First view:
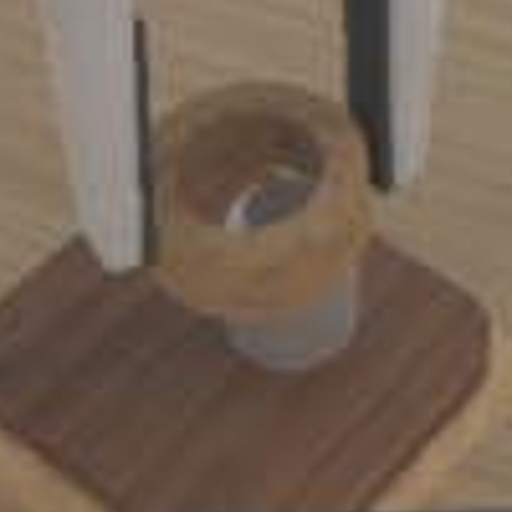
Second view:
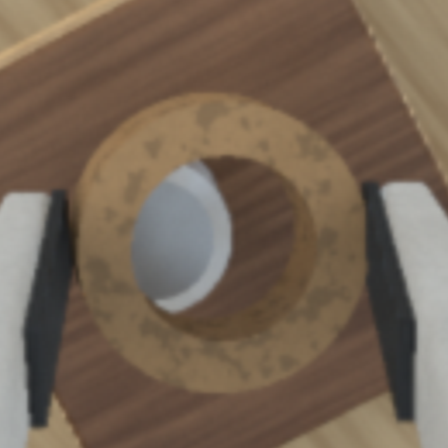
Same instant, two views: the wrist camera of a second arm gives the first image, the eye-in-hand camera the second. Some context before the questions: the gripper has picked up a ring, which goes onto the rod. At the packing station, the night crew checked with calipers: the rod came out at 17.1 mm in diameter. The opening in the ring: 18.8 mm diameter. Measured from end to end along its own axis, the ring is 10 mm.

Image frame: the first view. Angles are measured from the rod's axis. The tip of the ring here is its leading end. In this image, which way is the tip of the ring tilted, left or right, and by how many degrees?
Right, 6 degrees

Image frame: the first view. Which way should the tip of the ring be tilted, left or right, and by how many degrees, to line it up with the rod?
Left, 6 degrees

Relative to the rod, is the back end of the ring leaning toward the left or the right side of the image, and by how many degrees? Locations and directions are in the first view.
Toward the left side, 6 degrees

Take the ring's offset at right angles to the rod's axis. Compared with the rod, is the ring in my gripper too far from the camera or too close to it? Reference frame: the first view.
It's too close to the camera.

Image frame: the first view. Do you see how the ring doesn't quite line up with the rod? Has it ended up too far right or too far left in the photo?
It's ended up too far left.

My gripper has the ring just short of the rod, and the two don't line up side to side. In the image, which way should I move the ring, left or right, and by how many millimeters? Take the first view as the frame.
Right, 5 mm

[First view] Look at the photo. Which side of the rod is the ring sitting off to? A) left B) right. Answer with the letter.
A
